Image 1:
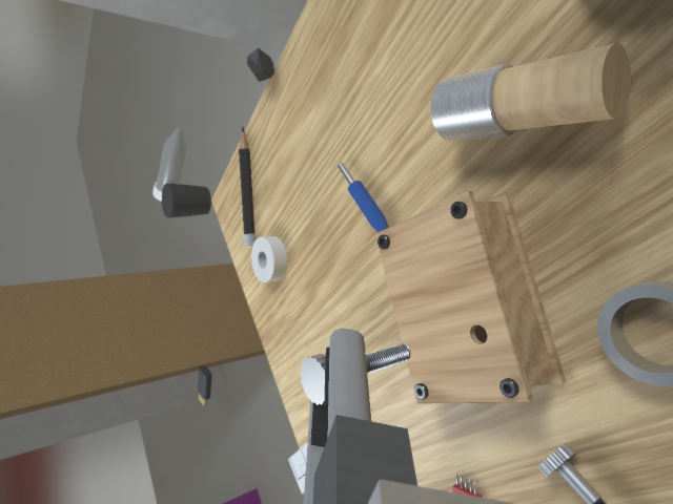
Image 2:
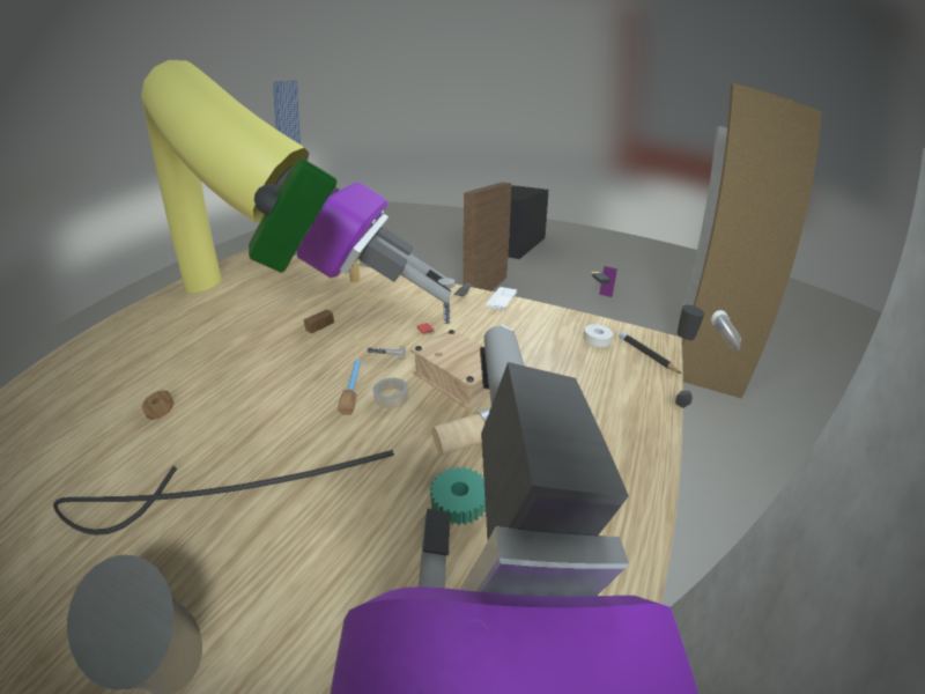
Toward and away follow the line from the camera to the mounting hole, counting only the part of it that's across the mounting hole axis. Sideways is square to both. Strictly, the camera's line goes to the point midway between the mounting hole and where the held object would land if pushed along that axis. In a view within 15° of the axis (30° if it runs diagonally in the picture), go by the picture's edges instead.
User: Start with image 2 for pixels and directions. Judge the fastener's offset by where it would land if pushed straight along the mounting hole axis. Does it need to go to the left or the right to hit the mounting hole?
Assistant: left
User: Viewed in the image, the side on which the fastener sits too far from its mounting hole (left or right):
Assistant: Right
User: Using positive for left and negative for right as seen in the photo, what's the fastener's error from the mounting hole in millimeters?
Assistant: -8.4 mm
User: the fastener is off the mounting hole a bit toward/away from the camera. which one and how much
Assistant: away, 6.6 mm
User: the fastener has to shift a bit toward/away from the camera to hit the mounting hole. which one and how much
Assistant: toward, 6.6 mm
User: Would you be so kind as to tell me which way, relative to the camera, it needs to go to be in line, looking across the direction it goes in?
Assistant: Toward the camera
